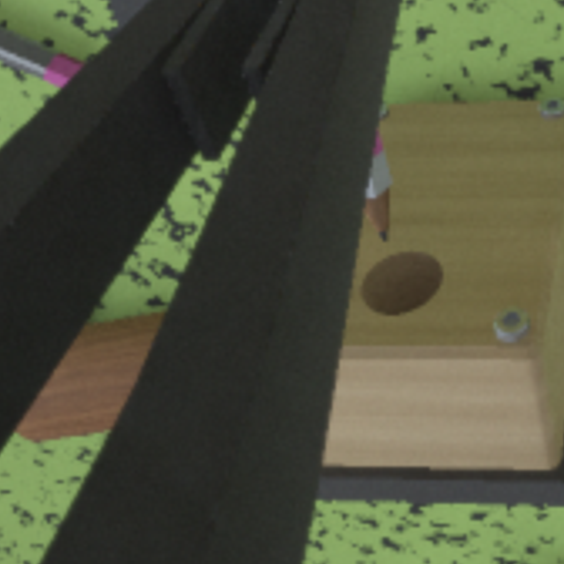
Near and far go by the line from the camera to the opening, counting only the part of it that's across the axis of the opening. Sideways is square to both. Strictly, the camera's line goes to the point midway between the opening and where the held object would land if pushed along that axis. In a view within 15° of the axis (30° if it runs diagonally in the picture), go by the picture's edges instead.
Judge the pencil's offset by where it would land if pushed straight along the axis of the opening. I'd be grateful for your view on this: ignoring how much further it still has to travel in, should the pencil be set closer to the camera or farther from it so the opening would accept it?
farther
